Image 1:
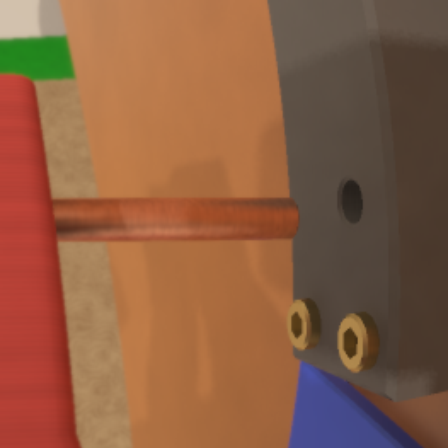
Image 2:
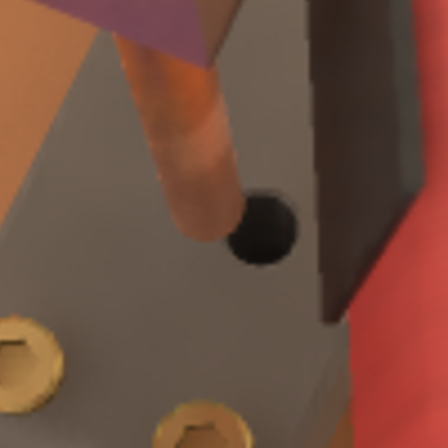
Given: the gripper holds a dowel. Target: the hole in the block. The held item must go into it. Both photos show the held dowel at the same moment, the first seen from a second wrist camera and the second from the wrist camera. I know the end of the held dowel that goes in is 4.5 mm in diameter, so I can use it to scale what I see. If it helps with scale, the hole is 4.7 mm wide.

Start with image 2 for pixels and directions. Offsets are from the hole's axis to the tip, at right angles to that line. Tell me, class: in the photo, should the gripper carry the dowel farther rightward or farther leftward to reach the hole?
It should carry it farther rightward.

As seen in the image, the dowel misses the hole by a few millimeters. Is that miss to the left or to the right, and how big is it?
To the left, 3 mm

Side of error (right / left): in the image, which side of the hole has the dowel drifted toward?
Left

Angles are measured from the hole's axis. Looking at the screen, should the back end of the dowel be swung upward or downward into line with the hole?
downward
